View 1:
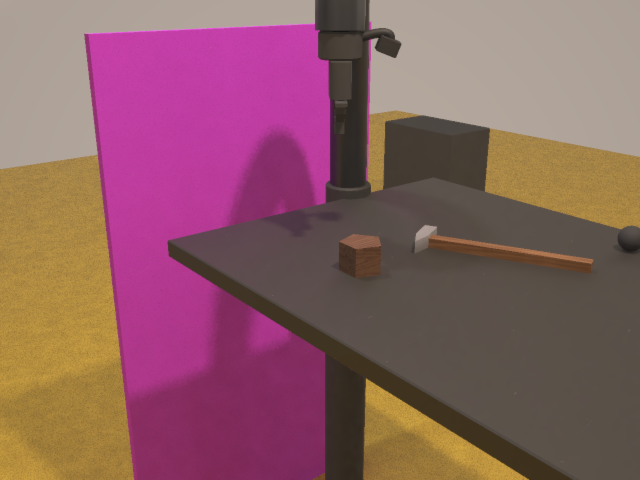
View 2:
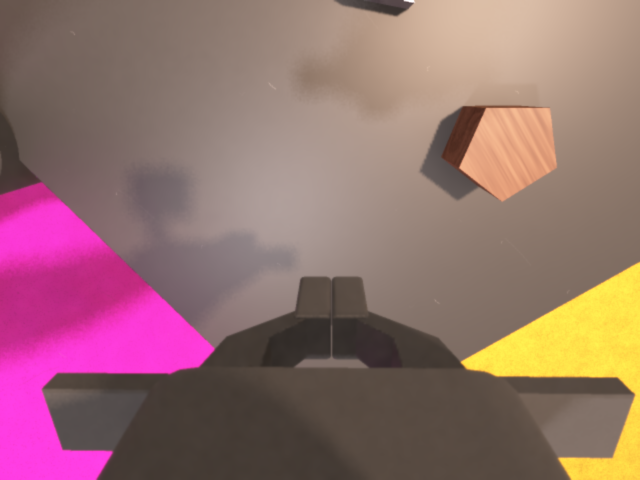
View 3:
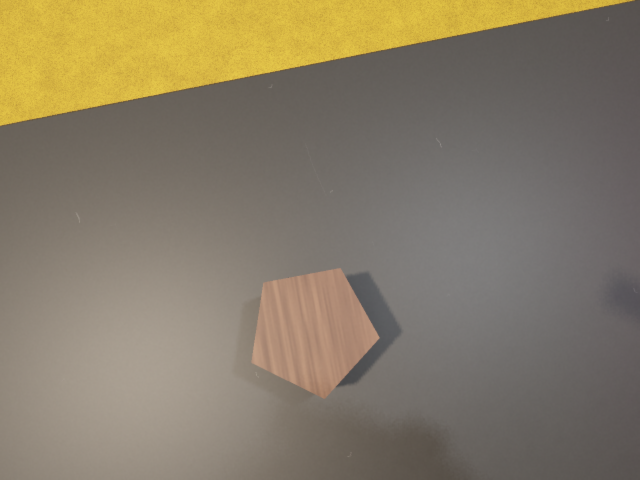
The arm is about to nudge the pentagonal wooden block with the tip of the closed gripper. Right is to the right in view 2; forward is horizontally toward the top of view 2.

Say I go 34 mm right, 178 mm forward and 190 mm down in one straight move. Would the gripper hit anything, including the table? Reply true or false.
true
